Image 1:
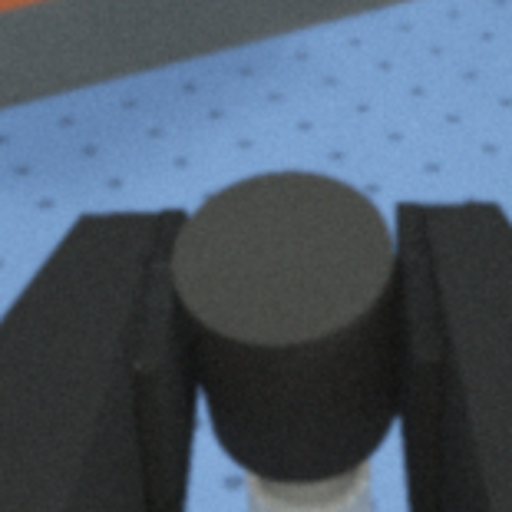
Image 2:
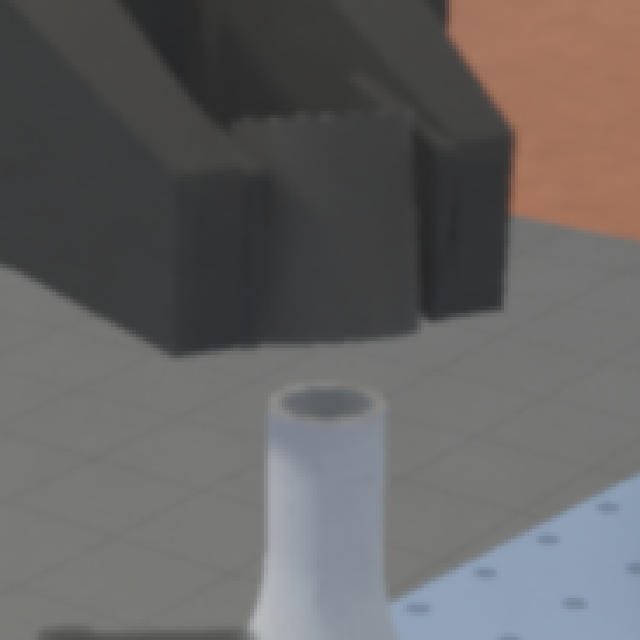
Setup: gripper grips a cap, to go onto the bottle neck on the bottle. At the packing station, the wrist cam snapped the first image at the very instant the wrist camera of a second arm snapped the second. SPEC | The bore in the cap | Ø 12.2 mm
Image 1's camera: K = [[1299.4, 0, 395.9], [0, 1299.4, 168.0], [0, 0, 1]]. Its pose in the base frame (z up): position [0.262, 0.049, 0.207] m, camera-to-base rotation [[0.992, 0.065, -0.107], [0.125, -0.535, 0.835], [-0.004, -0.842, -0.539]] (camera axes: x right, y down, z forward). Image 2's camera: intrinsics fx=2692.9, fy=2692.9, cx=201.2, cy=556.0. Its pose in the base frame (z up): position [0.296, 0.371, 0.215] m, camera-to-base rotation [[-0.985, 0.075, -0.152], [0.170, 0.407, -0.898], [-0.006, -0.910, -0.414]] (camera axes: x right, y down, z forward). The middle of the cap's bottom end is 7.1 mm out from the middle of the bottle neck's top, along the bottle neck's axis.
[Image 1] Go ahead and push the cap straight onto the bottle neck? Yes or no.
No. Tilt the cap's top 2.6° to the right and 15.2° further from the camera, pivoting on its lower end. Move the cap 1.0 mm nearer to the camera. Then push it straight on.
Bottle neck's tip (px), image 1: (308,466)
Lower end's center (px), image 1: (303,399)
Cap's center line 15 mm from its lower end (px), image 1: (289,298)
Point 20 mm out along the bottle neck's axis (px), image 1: (298,291)
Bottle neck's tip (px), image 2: (326,402)
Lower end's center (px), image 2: (332,336)
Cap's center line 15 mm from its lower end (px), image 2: (323,179)
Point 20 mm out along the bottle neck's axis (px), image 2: (329,204)
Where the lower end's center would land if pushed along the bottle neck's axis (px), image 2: (331,406)
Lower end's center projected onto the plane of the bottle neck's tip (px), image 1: (307,457)
